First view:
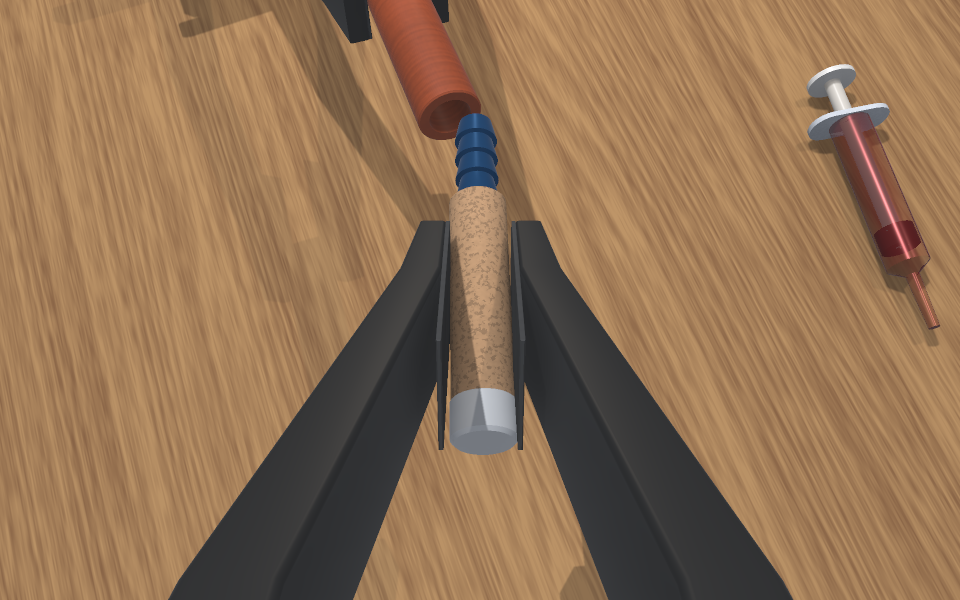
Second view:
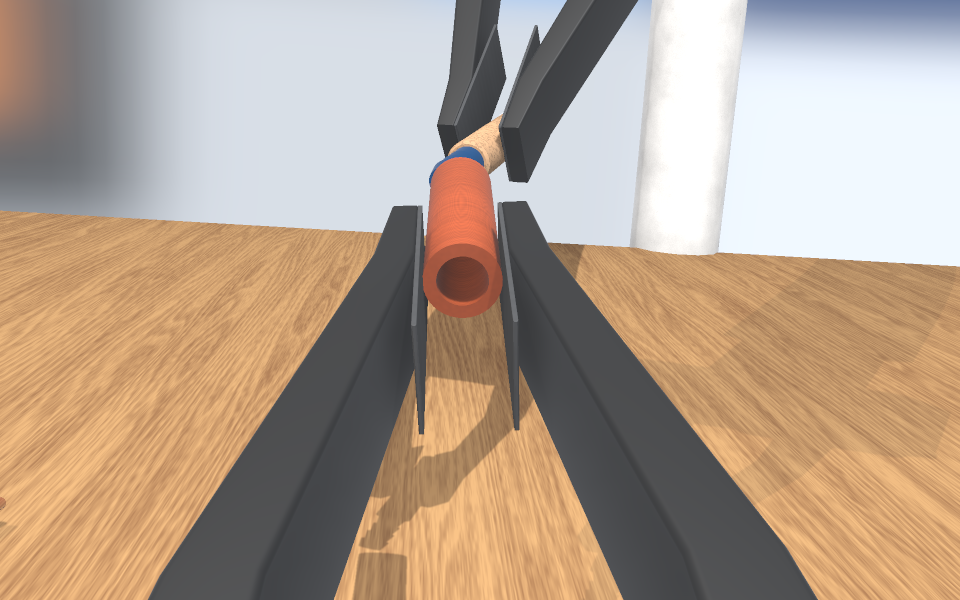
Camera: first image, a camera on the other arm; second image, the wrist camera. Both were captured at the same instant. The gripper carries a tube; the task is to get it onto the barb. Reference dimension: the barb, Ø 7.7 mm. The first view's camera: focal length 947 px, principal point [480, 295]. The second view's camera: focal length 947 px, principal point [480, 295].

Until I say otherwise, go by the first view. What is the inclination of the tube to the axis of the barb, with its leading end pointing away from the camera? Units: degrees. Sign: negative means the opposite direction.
-3

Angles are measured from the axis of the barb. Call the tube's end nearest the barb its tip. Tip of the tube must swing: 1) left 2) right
1

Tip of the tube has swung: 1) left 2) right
2
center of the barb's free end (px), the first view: [475, 124]
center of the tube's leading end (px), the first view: [450, 116]
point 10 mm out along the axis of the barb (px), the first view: [474, 85]
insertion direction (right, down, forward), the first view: [0.02, 0.85, -0.53]
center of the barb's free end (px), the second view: [442, 181]
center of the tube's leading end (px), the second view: [460, 186]
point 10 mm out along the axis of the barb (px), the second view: [426, 193]
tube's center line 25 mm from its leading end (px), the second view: [461, 225]
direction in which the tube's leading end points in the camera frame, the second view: [-0.02, -0.39, 0.92]
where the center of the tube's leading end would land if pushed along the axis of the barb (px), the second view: [464, 183]
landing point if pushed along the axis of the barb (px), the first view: [450, 125]
